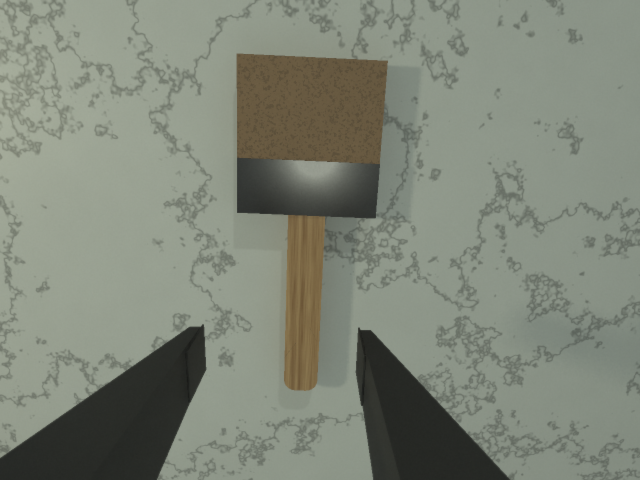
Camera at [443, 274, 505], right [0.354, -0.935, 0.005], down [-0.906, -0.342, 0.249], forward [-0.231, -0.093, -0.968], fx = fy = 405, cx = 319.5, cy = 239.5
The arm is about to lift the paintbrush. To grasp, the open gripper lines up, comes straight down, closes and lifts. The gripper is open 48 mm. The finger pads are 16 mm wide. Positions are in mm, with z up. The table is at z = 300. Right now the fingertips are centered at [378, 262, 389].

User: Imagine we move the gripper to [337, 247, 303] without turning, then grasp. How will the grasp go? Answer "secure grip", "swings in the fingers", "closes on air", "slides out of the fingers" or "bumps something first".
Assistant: secure grip

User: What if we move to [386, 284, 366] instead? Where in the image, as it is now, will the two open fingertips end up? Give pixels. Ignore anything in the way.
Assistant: [169, 276] and [301, 279]

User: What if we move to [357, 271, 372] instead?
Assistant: [177, 364] and [307, 366]

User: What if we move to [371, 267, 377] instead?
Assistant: [194, 342] and [331, 344]

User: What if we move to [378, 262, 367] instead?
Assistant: [221, 316] and [351, 319]
